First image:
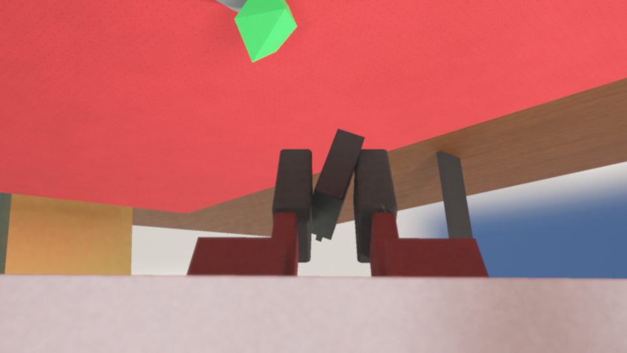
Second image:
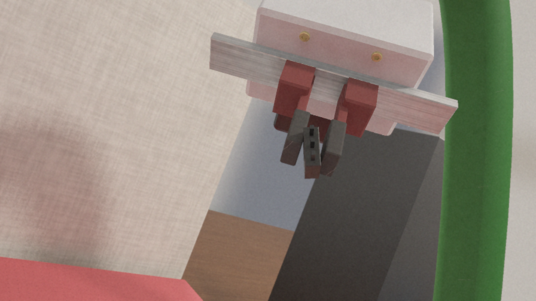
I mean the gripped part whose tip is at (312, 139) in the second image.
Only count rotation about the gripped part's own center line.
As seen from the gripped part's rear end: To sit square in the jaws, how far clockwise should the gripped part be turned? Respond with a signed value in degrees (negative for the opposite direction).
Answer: -18

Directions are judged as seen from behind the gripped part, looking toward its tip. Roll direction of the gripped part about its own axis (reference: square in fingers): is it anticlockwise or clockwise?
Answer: Clockwise

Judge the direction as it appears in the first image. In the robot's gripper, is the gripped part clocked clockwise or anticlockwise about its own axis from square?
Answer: Clockwise
